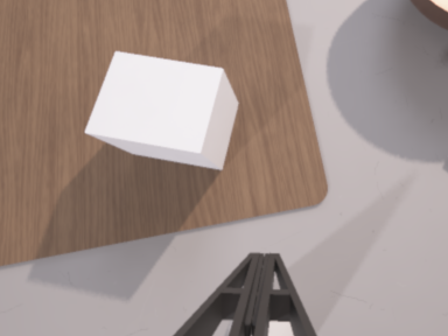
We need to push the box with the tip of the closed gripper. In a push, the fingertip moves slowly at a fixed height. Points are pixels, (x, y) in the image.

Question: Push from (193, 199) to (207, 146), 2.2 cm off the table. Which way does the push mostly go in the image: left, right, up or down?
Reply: up

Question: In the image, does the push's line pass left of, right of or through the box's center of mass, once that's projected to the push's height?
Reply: Right of it

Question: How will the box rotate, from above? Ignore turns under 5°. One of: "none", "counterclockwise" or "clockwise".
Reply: counterclockwise
